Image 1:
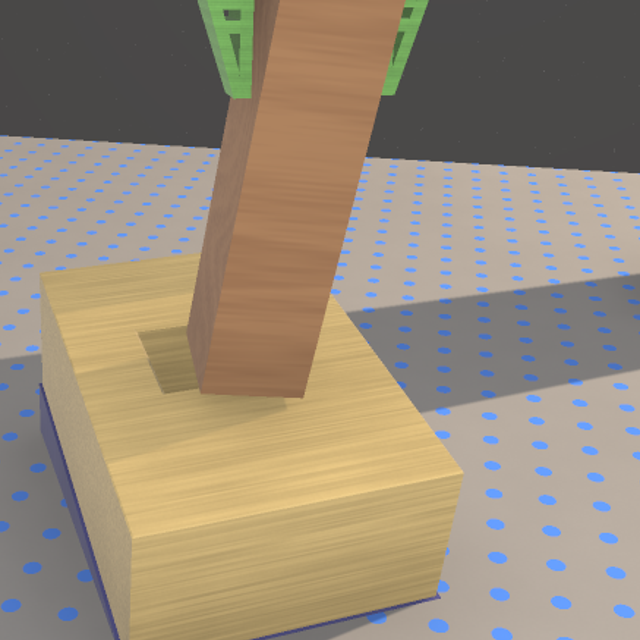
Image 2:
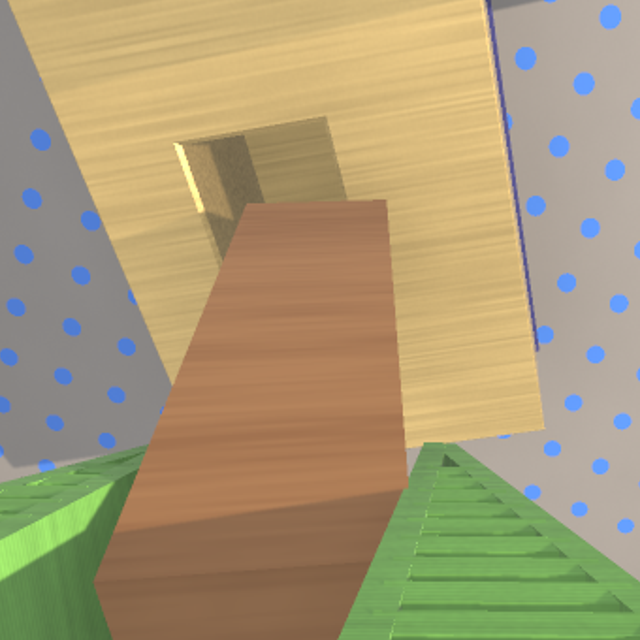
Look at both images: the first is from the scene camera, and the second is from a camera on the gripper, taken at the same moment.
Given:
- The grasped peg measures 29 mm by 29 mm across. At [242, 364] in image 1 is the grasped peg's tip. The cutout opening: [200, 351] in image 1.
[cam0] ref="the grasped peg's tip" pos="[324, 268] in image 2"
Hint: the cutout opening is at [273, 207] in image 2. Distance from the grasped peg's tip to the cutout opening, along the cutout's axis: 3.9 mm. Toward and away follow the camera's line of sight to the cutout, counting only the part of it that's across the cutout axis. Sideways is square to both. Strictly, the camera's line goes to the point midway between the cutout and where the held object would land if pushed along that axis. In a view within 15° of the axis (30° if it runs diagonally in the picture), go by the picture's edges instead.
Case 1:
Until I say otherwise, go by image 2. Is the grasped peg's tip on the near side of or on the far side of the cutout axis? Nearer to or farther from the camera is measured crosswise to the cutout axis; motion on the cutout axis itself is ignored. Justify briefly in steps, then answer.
Image 2: leading end at [324, 268], cutout at [273, 207]
Image 1: leading end at [242, 364], cutout at [200, 351]
Let g be the gap along the axis, d the offset away from image 2's camera, and s the offset to the right in image 2
s ≈ 15.2 mm
In image 2 it looks 4.3 mm out along the axis: 0.37 g + 0.92 d - 0.1 s = 4.3
In image 1 it looks -2.8 mm out along the axis: 0.8 g - 0.55 d - 0.22 s = -2.8
Solving: g = 3.9 mm, d = 4.7 mm
Answer: Far side

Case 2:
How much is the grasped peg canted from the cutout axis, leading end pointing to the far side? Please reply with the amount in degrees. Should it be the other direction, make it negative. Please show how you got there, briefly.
Leading end at [324, 268]
50 mm back along its center line: [312, 371]
If it were straight, that would be at [278, 377]
The difference has a component of 20.4 px to the near side
At about 5.07 px/mm, that's 20.4 / 5.07 = 4.0 mm
Its tail end leans asin(4.0 / 50) = 5° that way, so its leading end points to the far side
Answer: 5

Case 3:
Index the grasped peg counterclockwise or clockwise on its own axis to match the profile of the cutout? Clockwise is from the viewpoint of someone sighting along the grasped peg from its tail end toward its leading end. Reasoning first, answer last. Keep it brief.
Across its leading end, its midline runs from [256, 270] to [390, 265]
Matched to the cutout, that would run from [259, 281] to [389, 255]
So it's rolled about 9° clockwise
Answer: Counterclockwise

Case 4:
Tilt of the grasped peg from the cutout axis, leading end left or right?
Left
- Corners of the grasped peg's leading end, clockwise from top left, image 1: [186, 332], [281, 338], [303, 398], [200, 393]
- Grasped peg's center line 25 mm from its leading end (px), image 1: [259, 289]
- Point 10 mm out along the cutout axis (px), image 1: [202, 323]
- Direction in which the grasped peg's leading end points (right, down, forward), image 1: [-0.16, 0.87, 0.47]
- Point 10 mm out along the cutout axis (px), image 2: [263, 222]
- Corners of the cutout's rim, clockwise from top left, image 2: [180, 146], [322, 121], [359, 263], [229, 284]
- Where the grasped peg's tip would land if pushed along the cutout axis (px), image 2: [327, 261]
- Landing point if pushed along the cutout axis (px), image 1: [242, 375]

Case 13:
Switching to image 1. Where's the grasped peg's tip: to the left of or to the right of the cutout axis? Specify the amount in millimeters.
12.5 mm right

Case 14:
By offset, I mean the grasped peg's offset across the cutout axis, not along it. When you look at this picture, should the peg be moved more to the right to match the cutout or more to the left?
left
